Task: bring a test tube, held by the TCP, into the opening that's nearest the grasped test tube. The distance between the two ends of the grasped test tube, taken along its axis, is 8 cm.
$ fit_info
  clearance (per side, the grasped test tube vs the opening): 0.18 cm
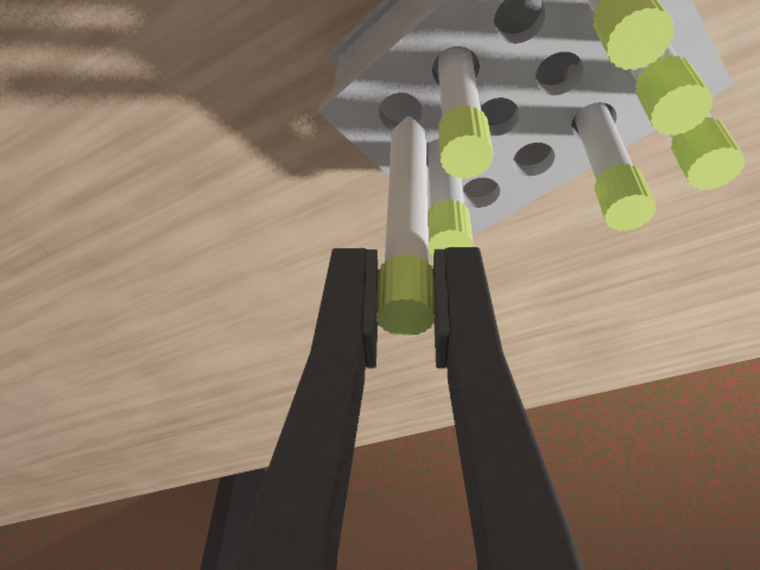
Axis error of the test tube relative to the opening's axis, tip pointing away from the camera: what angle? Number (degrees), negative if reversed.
1

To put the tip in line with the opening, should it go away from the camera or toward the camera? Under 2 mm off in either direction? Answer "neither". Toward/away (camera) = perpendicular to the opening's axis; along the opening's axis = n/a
neither

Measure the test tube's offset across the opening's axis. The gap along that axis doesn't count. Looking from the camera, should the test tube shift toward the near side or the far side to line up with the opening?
Far side

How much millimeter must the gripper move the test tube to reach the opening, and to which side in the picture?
2.6 mm to the left

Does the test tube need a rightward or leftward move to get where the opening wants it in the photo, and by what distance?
Leftward, 2.6 mm
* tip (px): [408, 120]
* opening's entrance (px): [400, 112]
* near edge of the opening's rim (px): [400, 92]
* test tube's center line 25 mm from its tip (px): [408, 167]
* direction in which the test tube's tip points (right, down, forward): [0.04, -0.74, 0.67]
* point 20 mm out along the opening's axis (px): [400, 149]
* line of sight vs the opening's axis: 32°
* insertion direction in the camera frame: [0.03, -0.75, 0.66]
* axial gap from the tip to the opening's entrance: 6.1 mm
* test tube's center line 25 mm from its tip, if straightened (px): [409, 169]
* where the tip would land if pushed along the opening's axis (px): [408, 109]
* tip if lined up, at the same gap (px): [400, 123]
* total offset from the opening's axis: 2.9 mm
